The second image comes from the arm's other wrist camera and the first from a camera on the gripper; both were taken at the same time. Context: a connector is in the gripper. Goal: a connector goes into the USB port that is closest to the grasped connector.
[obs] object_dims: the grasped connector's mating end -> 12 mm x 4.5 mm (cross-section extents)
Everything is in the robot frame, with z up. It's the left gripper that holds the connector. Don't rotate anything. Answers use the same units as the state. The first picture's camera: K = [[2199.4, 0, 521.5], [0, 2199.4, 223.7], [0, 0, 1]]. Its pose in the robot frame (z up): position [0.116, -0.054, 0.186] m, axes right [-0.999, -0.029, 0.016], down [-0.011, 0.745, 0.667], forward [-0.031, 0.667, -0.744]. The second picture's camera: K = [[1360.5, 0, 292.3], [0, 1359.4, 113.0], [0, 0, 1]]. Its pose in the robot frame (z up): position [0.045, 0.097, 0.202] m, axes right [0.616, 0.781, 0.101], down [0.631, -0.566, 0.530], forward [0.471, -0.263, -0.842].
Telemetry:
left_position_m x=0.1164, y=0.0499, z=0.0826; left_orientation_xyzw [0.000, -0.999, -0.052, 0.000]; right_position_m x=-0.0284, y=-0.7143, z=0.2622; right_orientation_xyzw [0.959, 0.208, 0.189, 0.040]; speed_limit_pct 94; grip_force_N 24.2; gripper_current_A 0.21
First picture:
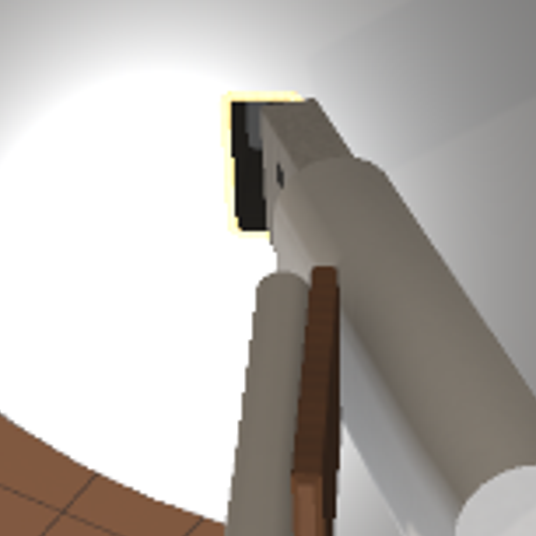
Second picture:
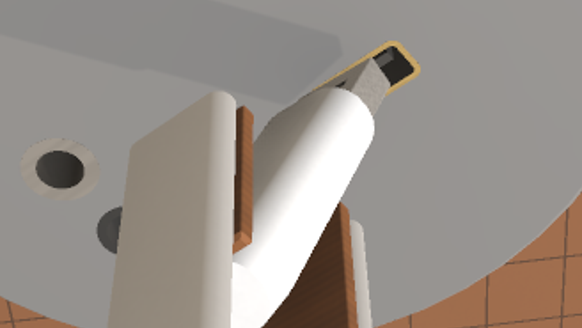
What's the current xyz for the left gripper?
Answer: x=0.1164, y=0.0499, z=0.0826
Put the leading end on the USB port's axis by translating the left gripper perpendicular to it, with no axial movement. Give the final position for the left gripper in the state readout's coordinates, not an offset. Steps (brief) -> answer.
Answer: Now at x=0.1164, y=0.0499, z=0.0826
Move by x=0.0023, y=0.0018, z=0.0002
x: 0.1164 + 0.0023 = 0.1187
y: 0.0499 + 0.0018 = 0.0517
z: 0.0826 + 0.0002 = 0.0828
Answer: x=0.1187, y=0.0517, z=0.0828
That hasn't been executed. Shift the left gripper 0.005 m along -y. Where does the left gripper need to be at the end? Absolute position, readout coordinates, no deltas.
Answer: x=0.1164, y=0.0449, z=0.0826
